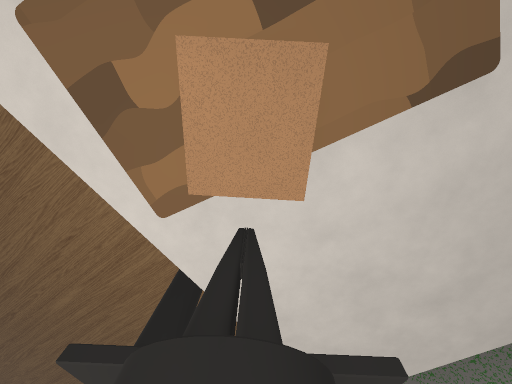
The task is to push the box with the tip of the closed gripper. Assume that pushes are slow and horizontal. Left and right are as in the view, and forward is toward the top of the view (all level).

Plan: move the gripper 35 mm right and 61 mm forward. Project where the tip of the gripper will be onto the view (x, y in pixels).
[295, 158]

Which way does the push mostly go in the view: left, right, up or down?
up

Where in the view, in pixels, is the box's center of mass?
[251, 129]

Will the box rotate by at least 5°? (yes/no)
yes

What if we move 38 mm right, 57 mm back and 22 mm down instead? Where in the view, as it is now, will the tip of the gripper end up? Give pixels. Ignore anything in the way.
[286, 270]

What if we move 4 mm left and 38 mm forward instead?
[240, 189]
